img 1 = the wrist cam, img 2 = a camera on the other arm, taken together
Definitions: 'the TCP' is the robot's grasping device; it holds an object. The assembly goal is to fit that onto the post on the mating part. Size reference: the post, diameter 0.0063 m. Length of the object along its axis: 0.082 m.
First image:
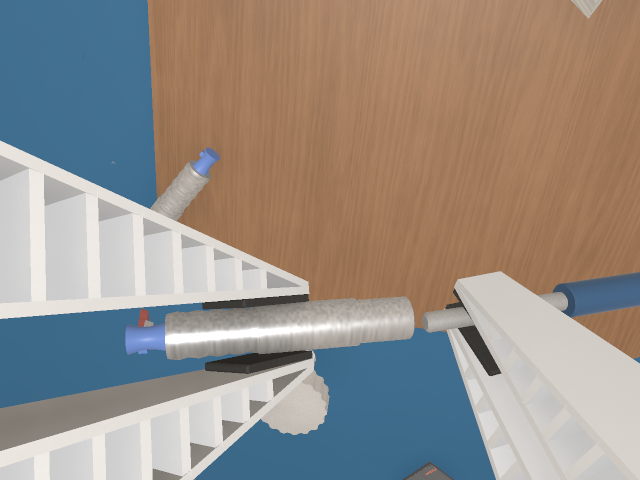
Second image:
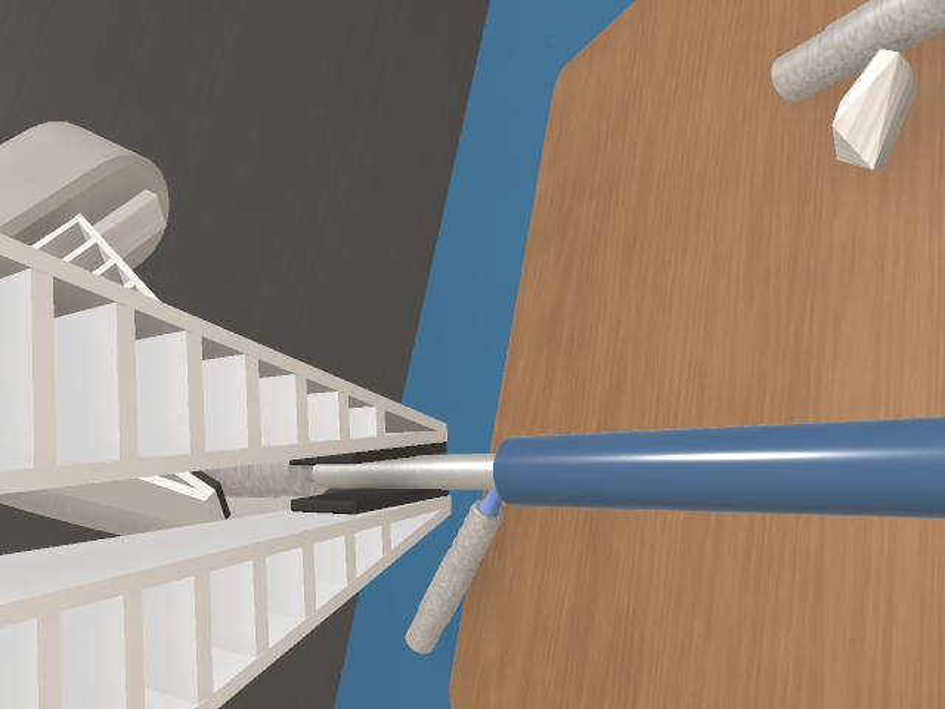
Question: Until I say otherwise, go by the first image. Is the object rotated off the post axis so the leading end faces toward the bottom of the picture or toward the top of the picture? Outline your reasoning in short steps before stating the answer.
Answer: Leading end at [407, 317]
50 mm back along its center line: [244, 330]
If it were straight, that would be at [245, 342]
The difference has a component of 12.5 px toward the top of the picture
At about 3.52 px/mm, that's 12.5 / 3.52 = 3.6 mm
Its back end leans asin(3.6 / 50) = 4° that way, so its leading end points toward the bottom of the picture
Answer: down
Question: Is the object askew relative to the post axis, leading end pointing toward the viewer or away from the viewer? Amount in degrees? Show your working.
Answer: If it were straight, the object would be seen about 66° from end-on
It's seen about 70° from end-on
Its back end leans 70 - 66 = 4° away from the viewer, so its leading end points toward the viewer
Answer: toward, 4 degrees
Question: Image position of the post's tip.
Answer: [424, 322]
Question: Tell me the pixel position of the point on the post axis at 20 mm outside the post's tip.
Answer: [364, 332]
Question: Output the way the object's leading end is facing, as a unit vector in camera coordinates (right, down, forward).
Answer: [0.98, -0.05, 0.17]
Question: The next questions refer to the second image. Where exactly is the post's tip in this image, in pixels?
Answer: [321, 473]
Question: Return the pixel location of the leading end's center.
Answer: [313, 467]
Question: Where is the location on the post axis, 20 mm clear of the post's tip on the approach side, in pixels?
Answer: [266, 473]
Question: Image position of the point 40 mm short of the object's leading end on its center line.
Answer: [228, 468]
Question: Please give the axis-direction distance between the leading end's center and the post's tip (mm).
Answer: 5.4 mm
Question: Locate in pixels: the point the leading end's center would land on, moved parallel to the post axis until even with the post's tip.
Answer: [328, 466]
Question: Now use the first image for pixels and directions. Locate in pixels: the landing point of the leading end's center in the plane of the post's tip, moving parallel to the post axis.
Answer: [422, 315]
